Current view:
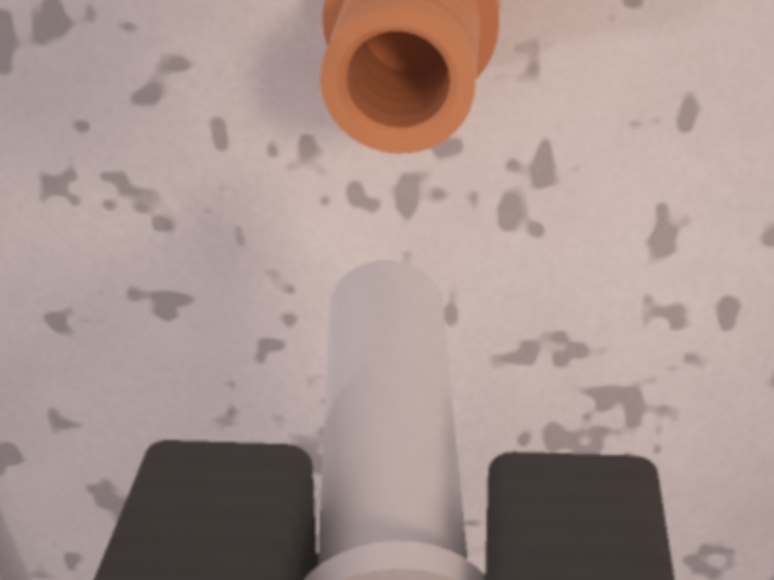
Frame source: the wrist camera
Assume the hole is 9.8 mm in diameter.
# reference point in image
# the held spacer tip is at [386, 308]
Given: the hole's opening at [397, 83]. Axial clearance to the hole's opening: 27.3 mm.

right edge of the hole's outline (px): [449, 93]
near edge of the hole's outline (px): [406, 34]
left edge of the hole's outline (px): [345, 73]
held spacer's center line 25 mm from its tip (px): [392, 543]
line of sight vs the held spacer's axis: 34°
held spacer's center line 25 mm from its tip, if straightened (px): [348, 534]
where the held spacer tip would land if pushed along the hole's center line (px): [411, 156]
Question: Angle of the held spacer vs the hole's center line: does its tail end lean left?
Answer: no
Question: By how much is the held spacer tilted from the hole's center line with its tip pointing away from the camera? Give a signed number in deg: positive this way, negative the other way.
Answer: -1
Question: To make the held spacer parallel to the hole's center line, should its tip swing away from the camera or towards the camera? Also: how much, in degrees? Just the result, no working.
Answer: away, 1°
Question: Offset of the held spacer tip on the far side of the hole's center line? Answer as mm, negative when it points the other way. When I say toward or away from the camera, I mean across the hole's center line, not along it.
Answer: 7.1
